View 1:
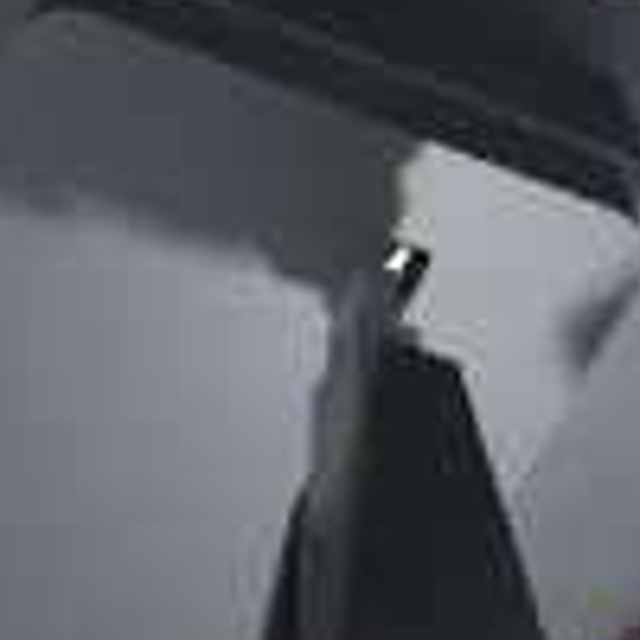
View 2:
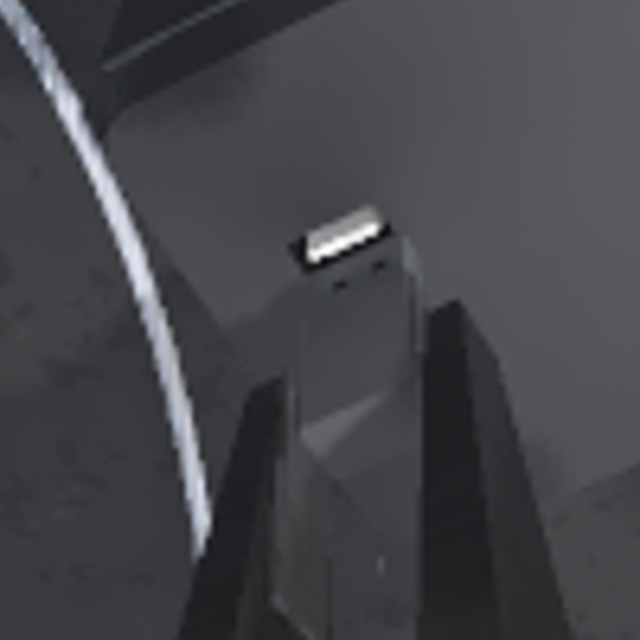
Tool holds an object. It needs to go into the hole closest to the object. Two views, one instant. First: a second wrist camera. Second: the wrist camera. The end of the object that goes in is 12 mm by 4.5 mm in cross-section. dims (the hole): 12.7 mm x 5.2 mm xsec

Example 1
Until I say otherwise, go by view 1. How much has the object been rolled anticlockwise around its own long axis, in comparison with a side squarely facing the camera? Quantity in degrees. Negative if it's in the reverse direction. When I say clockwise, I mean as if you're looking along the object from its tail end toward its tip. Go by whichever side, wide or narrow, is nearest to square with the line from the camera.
-24.1

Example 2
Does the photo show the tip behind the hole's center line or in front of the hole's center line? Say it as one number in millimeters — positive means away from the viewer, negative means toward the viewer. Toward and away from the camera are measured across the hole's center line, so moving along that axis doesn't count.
+0.4

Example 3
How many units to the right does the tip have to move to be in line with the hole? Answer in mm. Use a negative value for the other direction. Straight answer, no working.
+4.0
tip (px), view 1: [361, 301]
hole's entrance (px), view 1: [394, 287]
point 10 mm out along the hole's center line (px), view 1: [396, 333]
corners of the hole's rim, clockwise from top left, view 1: [395, 239], [435, 253], [393, 333], [354, 319]
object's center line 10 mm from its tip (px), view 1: [363, 352]
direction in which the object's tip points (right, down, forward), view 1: [-0.04, -0.46, 0.89]
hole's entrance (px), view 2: [339, 240]
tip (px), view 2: [367, 265]
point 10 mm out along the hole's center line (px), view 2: [338, 286]
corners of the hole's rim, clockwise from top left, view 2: [284, 245], [375, 203], [395, 235], [305, 275]
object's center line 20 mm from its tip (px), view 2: [372, 356]
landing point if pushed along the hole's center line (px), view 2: [367, 254]
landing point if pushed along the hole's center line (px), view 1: [361, 290]
